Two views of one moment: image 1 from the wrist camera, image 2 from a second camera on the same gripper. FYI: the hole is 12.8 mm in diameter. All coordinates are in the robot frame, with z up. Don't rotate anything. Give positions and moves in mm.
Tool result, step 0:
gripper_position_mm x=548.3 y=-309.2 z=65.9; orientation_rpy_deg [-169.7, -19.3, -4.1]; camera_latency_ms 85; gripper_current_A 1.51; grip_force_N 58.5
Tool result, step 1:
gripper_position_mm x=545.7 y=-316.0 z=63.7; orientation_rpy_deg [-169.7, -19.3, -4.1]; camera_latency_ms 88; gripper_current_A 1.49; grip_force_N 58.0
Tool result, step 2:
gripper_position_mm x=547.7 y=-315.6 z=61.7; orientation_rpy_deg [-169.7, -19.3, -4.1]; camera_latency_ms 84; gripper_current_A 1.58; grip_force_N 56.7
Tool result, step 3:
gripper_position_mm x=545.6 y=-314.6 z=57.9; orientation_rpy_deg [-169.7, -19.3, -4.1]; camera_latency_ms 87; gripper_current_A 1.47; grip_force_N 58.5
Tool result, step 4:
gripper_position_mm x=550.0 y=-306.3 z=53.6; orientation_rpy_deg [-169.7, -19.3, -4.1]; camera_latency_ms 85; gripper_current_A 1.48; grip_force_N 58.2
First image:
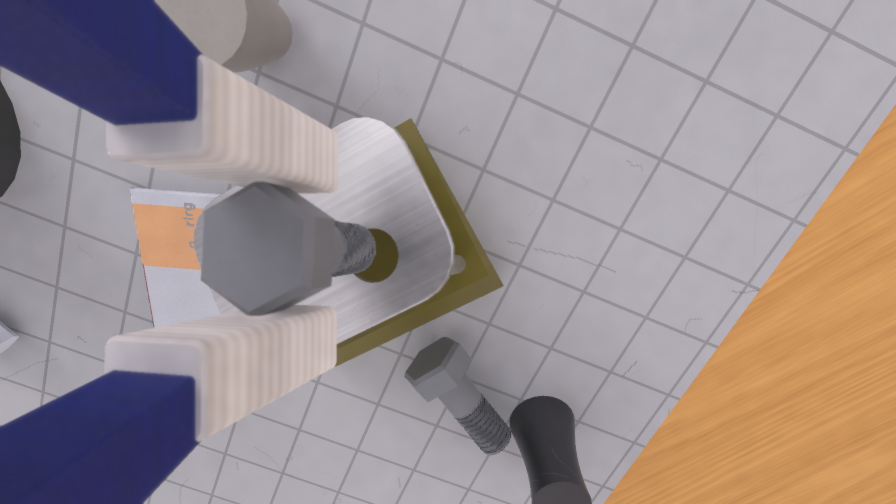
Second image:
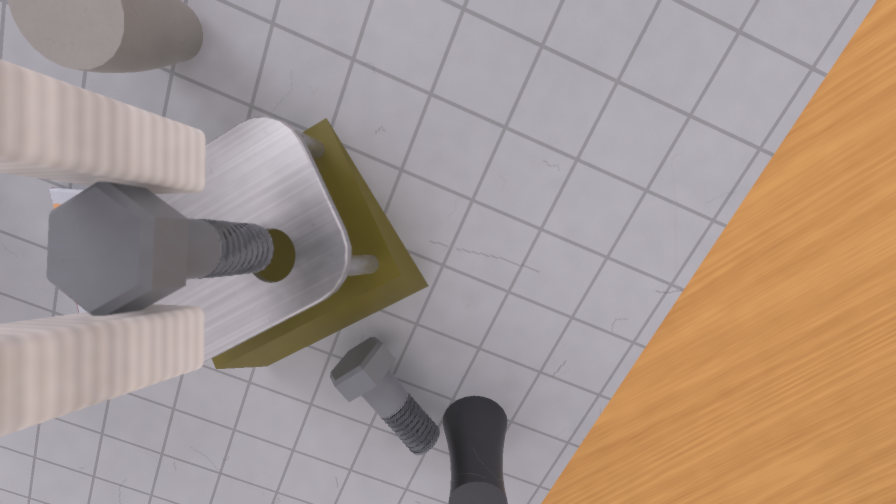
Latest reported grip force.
58.2 N
